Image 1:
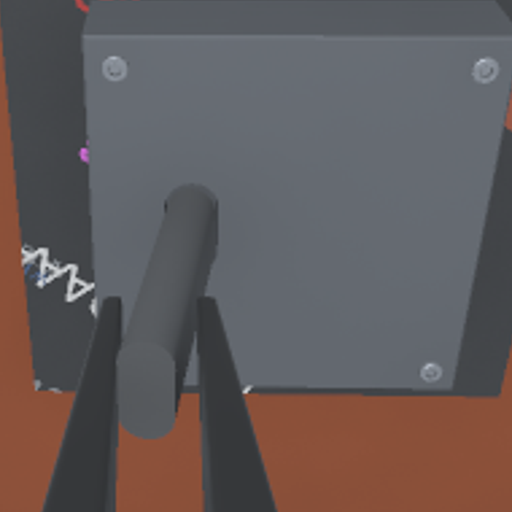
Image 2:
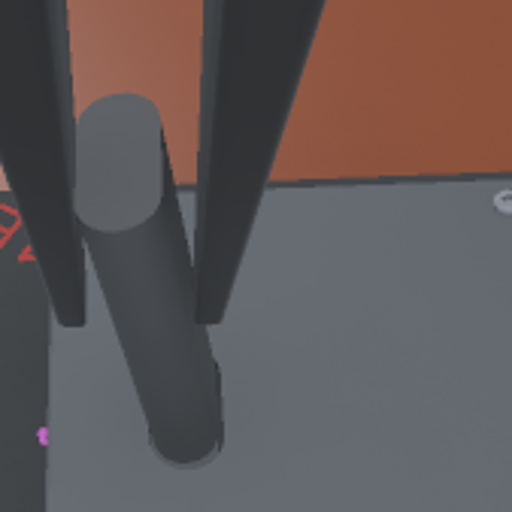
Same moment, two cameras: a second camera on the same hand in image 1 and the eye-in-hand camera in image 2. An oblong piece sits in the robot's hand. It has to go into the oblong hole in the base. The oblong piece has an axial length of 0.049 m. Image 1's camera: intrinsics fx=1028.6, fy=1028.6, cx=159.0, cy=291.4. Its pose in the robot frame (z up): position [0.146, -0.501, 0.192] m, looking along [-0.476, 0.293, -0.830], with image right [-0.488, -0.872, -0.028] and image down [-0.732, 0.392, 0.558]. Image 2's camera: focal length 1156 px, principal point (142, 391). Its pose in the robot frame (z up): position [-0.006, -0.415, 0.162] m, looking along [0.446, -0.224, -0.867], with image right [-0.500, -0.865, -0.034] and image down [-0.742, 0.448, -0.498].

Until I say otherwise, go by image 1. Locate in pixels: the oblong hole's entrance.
(191, 229)
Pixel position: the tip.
(190, 232)
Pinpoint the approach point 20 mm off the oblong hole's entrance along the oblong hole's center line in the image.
(191, 288)
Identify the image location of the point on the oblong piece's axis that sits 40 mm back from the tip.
(155, 357)
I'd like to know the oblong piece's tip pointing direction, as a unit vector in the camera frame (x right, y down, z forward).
[0.16, -0.53, 0.83]
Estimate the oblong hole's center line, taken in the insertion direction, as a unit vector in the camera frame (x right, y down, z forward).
[0.03, -0.56, 0.83]
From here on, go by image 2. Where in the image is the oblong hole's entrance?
(185, 405)
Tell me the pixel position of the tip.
(184, 403)
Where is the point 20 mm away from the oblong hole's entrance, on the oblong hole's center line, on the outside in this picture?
(185, 324)
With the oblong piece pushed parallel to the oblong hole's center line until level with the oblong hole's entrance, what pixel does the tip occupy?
(185, 406)
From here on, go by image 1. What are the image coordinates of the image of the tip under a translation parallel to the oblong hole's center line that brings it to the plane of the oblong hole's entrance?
(190, 230)
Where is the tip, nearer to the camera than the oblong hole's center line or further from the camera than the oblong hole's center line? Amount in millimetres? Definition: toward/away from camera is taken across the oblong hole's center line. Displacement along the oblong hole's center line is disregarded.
further, 0.1 mm
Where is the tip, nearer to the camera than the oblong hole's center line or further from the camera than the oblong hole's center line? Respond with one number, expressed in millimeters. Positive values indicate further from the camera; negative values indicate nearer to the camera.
0.1
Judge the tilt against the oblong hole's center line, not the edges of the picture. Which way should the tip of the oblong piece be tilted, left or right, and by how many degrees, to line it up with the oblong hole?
Left, 8 degrees
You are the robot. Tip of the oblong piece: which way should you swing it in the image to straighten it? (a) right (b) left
b
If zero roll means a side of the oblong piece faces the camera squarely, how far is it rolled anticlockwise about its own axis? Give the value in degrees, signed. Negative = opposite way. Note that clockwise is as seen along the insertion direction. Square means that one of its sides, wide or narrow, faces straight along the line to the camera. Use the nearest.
13
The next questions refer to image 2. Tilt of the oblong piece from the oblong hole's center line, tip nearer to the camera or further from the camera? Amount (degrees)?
nearer, 1°
